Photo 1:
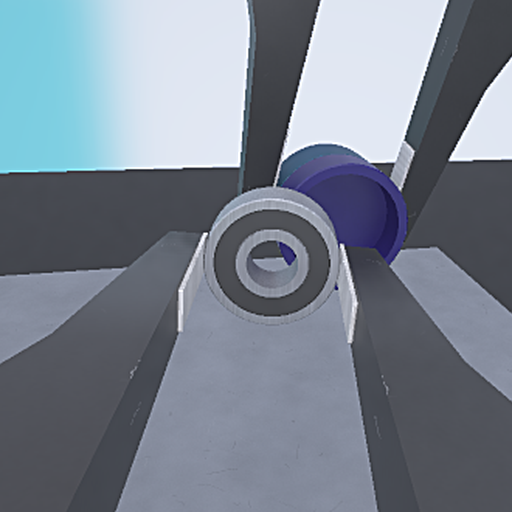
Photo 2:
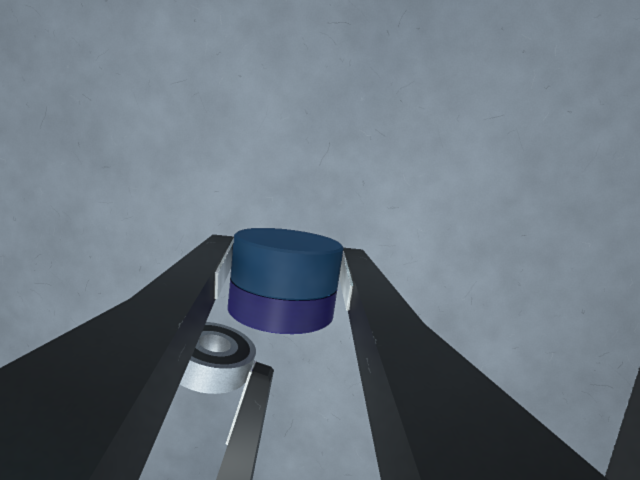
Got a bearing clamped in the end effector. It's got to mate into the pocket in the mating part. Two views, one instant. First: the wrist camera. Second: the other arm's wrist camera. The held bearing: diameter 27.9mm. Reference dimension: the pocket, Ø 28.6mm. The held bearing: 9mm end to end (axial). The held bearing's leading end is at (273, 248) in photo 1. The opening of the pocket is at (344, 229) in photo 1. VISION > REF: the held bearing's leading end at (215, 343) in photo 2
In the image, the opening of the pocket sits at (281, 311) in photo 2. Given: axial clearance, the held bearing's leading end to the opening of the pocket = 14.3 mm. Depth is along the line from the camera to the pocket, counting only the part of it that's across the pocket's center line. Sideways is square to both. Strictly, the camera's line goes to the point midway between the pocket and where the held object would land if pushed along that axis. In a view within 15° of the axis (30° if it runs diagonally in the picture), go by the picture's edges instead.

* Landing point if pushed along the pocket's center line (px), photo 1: (264, 226)

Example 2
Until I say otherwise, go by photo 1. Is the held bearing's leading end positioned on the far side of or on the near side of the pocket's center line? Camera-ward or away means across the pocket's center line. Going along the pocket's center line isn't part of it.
Near side

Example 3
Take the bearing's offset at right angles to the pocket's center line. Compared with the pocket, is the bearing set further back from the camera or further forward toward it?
Further forward
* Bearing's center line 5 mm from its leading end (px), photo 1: (272, 257)
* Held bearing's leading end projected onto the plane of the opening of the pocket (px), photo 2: (218, 302)
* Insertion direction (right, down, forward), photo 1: [-0.24, -0.35, 0.91]

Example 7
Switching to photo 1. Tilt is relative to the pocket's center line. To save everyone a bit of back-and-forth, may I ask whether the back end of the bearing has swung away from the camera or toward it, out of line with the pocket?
Toward

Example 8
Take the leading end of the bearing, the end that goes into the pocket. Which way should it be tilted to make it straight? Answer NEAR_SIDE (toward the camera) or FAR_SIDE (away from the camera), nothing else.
NEAR_SIDE

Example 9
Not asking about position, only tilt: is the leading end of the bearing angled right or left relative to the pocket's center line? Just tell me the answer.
Right

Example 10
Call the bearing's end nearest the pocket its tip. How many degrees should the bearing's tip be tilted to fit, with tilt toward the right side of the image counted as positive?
-9°
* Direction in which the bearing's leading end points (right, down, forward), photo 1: [-0.05, -0.33, 0.94]
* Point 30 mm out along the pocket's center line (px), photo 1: (385, 280)
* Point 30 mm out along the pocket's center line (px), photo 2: (271, 394)
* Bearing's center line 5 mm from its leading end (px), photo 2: (211, 356)

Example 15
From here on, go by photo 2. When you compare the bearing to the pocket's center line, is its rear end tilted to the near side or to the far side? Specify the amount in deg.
Far side, 2°

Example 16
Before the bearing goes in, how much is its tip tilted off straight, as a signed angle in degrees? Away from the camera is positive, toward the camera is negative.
-2°
